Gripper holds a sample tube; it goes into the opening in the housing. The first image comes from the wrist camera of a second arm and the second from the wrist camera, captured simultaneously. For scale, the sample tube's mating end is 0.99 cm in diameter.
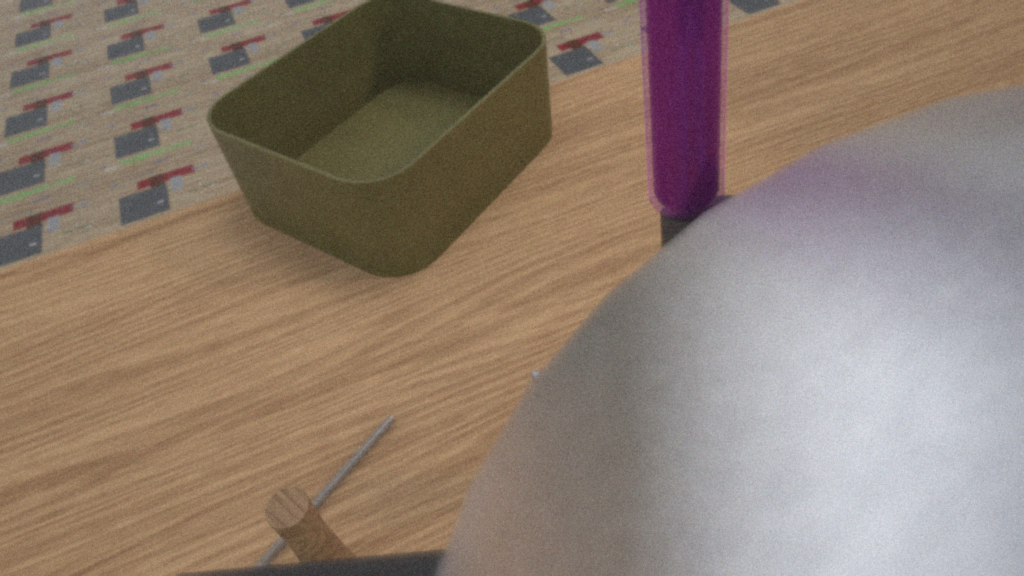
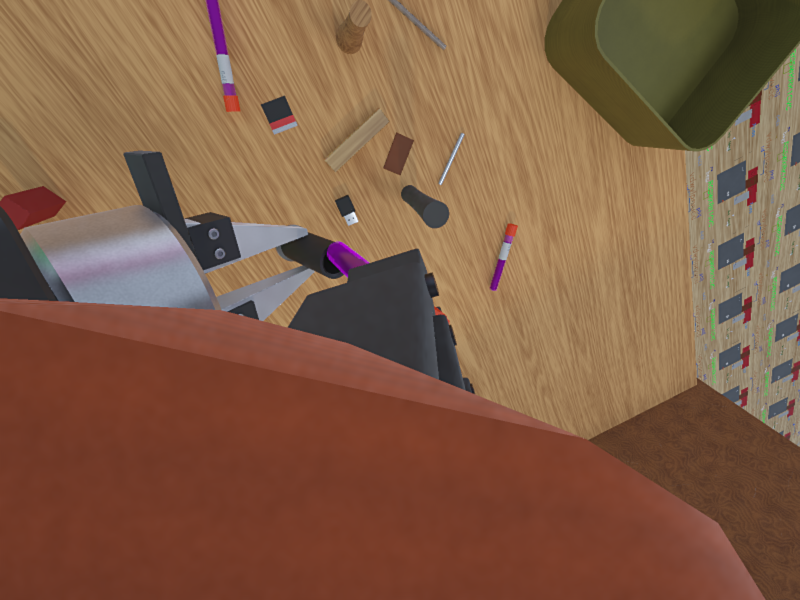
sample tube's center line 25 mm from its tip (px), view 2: (354, 267)
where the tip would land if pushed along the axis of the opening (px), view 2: (335, 251)
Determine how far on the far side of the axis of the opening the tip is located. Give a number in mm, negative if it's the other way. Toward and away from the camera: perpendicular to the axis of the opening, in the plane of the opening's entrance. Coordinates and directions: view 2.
-2
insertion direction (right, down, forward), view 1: [0.11, 0.94, 0.31]
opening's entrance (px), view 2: (336, 261)
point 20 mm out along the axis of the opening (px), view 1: (720, 52)
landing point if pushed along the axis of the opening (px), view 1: (686, 211)
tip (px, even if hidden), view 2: (337, 252)
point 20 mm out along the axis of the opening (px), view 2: (361, 272)
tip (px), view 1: (686, 200)
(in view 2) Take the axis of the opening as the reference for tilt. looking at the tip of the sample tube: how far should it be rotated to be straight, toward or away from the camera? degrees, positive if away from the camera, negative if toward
-15°
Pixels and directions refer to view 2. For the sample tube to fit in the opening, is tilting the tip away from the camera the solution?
No
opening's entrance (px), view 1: (722, 208)
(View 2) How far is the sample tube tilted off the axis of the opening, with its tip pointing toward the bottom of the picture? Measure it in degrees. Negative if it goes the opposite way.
-7
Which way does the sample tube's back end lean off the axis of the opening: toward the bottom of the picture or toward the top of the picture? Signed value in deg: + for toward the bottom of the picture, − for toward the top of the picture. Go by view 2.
7
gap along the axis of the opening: 1 mm
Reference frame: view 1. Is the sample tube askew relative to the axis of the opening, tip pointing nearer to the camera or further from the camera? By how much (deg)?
further, 17°
